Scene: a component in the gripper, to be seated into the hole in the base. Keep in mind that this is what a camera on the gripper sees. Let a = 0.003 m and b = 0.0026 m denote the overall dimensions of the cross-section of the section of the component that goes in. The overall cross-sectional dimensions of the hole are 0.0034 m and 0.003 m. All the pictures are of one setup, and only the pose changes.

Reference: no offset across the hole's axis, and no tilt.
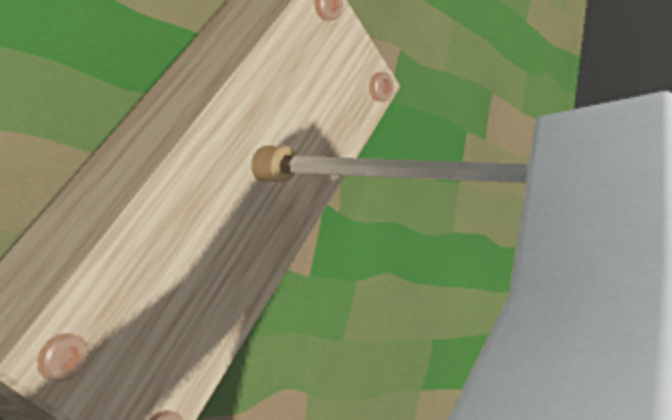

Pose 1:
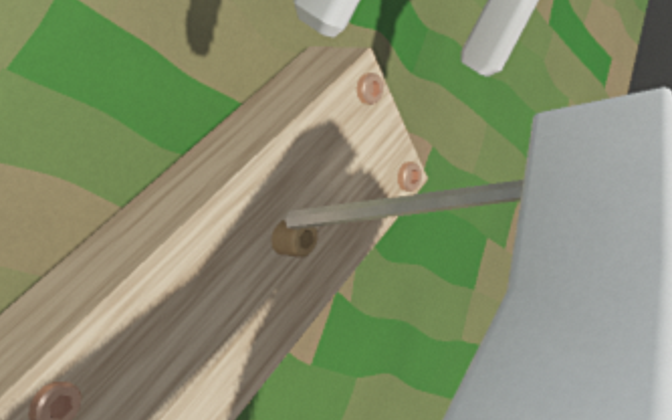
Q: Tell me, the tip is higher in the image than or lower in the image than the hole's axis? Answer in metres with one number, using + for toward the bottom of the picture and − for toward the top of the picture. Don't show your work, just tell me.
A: -0.0027
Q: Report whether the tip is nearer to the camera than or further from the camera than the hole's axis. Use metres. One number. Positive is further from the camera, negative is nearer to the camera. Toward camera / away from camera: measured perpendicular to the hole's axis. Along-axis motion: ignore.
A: -0.0047
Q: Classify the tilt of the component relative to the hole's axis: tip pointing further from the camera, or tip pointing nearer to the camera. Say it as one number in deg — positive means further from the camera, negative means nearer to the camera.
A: -2
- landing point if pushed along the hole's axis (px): (289, 220)
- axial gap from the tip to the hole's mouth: 0.0004 m

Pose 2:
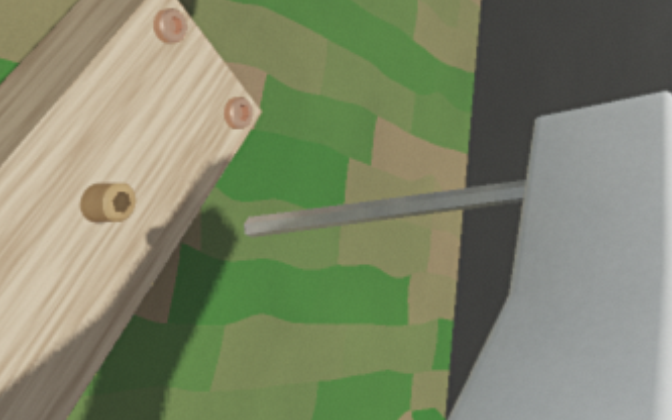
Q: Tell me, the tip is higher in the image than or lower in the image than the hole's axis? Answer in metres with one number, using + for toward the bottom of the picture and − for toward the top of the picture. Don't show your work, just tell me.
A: 0.0040
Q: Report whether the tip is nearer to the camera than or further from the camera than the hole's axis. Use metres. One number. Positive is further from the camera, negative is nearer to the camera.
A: 0.0056
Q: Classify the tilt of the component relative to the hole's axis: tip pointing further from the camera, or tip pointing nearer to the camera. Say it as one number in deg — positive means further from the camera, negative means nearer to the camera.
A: -8
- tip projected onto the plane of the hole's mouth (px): (150, 228)
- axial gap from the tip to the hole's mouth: 0.0180 m

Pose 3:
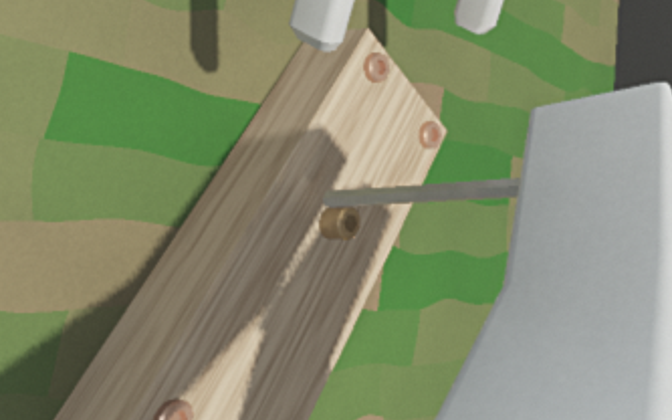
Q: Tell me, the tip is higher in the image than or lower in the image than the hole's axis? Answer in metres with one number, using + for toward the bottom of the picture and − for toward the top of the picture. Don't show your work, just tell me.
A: -0.0040
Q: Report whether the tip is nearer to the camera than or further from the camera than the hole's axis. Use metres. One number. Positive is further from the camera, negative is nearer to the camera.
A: -0.0089
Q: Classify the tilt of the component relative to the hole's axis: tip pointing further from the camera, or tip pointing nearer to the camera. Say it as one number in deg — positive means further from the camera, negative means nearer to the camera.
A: 4
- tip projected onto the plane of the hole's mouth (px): (315, 199)
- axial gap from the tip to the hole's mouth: 0.0028 m

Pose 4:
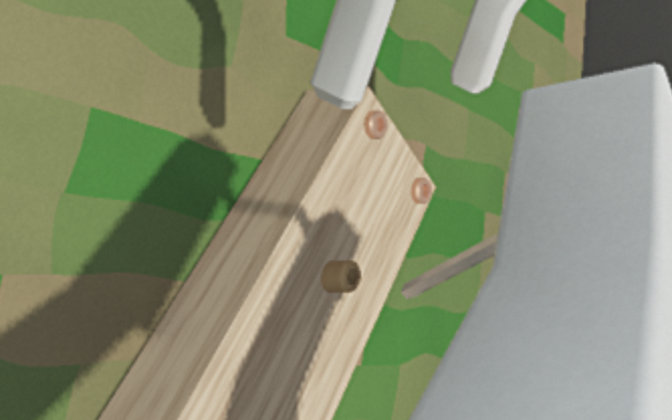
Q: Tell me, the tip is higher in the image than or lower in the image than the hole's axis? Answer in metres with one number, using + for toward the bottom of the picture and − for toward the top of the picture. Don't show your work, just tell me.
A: 0.0024
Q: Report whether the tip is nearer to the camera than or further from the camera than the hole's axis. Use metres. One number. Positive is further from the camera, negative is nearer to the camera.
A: -0.0008
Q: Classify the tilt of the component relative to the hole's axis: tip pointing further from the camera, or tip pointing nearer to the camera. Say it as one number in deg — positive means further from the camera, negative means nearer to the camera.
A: 26
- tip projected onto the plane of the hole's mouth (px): (348, 290)
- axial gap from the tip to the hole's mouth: 0.0126 m

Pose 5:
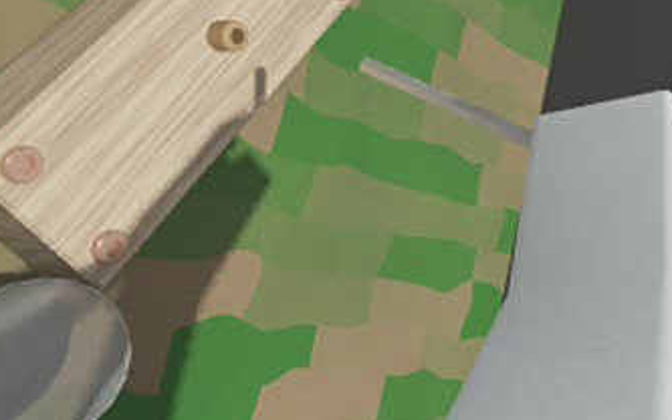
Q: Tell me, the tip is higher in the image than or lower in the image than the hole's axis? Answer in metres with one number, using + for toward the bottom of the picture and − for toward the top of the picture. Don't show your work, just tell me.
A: 0.0038
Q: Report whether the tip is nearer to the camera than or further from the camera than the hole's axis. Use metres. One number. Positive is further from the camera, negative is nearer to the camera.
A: 0.0032
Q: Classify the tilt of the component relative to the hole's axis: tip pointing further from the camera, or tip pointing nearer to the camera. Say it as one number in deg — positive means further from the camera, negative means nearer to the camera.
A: 11
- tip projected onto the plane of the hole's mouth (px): (249, 57)
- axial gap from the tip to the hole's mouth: 0.0282 m

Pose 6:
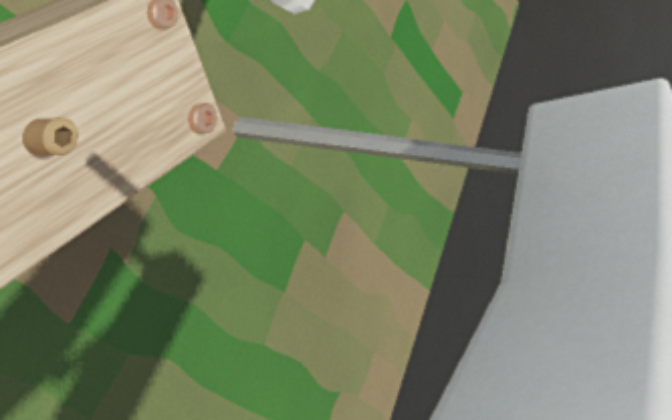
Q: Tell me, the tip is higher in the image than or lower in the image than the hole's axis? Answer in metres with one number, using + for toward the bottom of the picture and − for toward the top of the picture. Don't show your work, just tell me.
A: -0.0009
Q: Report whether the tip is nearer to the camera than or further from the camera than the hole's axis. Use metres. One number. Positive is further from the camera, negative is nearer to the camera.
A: 0.0033
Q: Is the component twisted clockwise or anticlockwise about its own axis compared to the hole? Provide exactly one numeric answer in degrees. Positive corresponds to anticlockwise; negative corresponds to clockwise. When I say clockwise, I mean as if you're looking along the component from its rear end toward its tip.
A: -2
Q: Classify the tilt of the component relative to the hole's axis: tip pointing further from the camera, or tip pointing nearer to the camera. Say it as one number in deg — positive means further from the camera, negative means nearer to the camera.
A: -12
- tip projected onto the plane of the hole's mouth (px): (82, 130)
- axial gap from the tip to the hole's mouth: 0.0297 m
